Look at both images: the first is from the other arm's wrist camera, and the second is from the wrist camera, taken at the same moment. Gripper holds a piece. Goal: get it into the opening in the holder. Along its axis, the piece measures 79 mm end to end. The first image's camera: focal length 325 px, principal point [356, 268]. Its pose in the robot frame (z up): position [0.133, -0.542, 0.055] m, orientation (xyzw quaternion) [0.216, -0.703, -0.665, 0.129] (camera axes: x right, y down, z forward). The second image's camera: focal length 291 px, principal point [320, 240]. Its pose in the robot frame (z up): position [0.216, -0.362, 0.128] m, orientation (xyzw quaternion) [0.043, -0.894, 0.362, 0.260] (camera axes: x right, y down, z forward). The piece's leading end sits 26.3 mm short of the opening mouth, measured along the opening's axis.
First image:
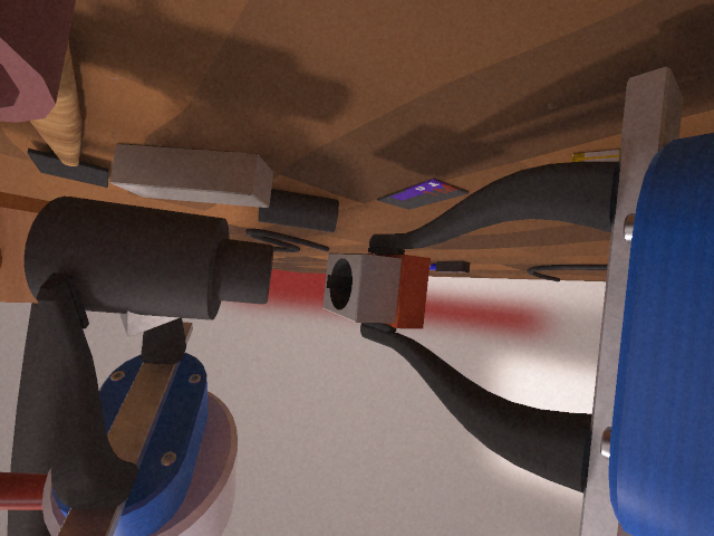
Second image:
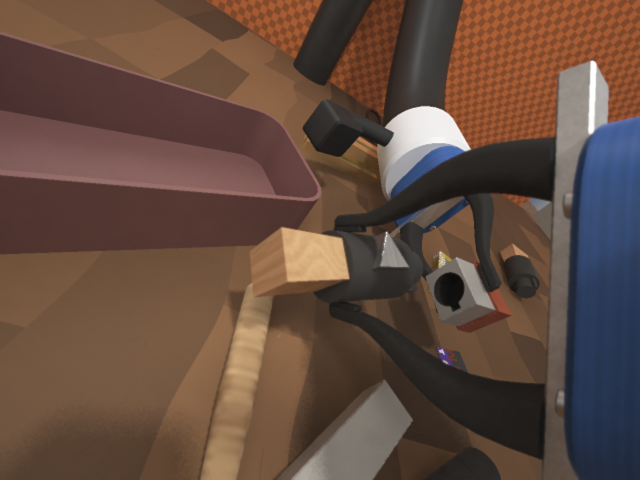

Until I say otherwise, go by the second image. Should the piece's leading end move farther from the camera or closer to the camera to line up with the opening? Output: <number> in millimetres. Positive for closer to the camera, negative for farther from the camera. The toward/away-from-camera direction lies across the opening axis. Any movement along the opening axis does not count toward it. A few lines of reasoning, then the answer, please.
The second image: tip at [408, 268], opening at [448, 289]
The first image: tip at [270, 274], opening at [340, 284]
Let g be the gap along the axis, d the offset away from the second image's camera, and s the offset downward in the second image
s ≈ -3.4 mm
In the second image it looks 20.4 mm out along the axis: 0.61 g + 0.79 d + 0.01 s = 20.4
In the first image it looks 21.0 mm out along the axis: 0.9 g - 0.32 d + 0.29 s = 21.0
Solving: g = 26.4 mm, d = 5.5 mm
So: 5.5

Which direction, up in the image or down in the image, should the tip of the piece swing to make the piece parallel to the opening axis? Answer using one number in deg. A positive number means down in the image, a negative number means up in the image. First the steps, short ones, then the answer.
Tip at [408, 268]
50 mm back along its center line: [331, 266]
If it were straight, that would be at [326, 239]
The difference has a component of 23.3 px down in the image
At about 2.41 px/mm, that's 23.3 / 2.41 = 9.7 mm
Its back end leans asin(9.7 / 50) = 11° that way, so its tip points up in the image
So: 11

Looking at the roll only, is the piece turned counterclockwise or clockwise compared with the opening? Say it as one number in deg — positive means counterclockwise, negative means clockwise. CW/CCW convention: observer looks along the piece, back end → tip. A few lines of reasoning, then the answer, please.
Across its tip, its midline runs from [403, 249] to [413, 287]
Matched to the opening, that would run from [400, 251] to [417, 285]
So it's rolled about 14° clockwise
So: -14

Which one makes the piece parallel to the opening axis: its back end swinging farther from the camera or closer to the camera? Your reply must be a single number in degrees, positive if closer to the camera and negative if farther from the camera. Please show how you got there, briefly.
If it were straight, the piece would be seen about 45° from end-on
It's seen about 36° from end-on
Its back end leans 45 - 36 = 9° closer to the camera, so its tip points farther from the camera
So: -9
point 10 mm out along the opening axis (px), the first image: [313, 281]
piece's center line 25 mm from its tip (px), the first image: [179, 264]
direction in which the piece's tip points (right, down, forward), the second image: [0.80, 0.07, 0.60]
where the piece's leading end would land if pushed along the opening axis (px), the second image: [442, 280]
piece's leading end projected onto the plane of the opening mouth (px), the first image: [348, 281]

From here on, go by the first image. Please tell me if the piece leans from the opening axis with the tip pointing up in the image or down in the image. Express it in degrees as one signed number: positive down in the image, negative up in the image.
2

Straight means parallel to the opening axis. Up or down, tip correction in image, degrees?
Up 2°
